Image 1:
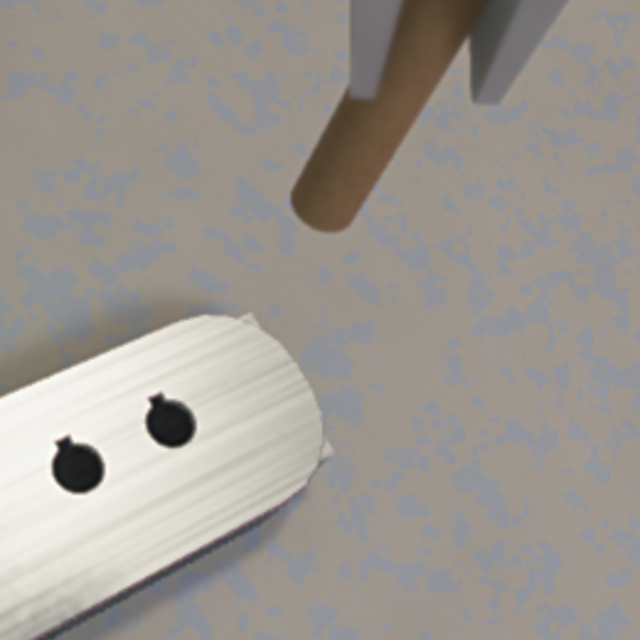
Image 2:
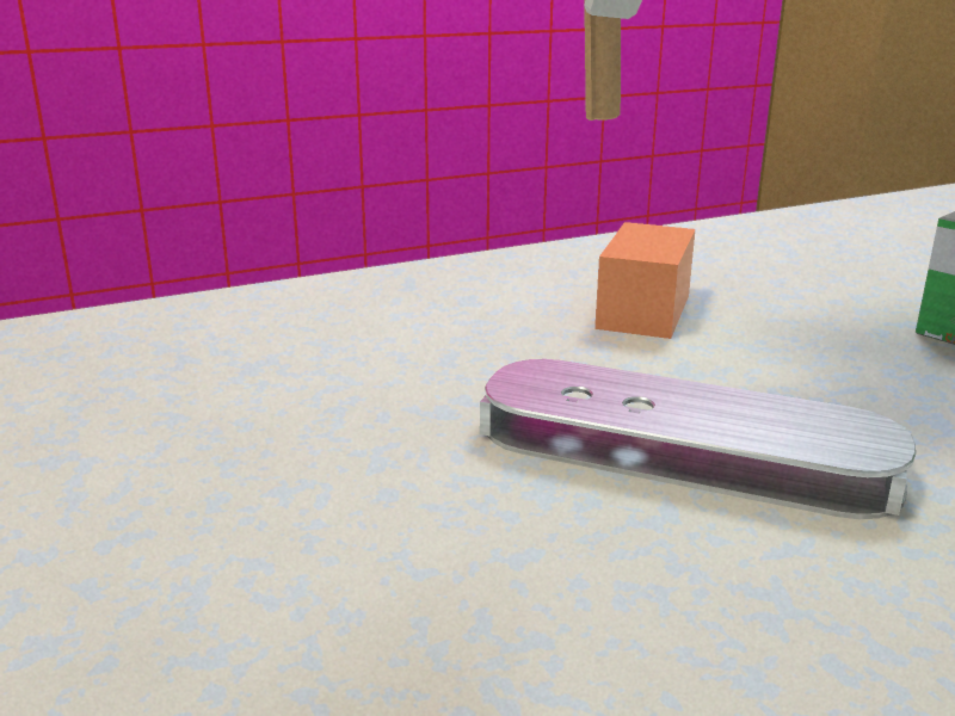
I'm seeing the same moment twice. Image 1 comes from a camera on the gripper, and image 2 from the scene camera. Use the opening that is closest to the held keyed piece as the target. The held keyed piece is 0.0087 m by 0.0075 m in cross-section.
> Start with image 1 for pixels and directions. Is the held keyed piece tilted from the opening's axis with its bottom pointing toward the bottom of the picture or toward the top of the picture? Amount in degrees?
down, 6°
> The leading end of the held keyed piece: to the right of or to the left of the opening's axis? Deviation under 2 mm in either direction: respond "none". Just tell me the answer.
left
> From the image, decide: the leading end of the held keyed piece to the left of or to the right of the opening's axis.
left
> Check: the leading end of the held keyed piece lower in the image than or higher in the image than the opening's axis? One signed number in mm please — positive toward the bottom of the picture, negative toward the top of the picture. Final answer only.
1.8
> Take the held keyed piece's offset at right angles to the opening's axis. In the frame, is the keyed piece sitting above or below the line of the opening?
Below
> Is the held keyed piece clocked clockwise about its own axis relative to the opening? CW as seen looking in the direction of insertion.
yes
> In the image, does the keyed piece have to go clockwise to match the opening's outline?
No.
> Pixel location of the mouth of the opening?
(170, 423)
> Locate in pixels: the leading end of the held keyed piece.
(321, 207)
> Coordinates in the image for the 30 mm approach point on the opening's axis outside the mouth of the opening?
(227, 349)
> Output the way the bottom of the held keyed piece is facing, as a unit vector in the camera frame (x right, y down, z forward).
[-0.34, 0.52, 0.79]
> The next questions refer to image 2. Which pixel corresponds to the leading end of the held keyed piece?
(604, 116)
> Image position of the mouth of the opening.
(577, 393)
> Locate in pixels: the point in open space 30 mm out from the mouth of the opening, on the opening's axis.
(582, 287)
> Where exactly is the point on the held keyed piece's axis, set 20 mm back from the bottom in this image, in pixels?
(603, 28)
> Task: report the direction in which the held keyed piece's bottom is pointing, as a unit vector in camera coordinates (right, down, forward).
[0.07, 0.88, 0.47]
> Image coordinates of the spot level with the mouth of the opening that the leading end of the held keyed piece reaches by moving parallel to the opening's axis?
(588, 394)
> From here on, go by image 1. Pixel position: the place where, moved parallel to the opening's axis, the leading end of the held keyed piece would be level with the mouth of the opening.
(155, 431)
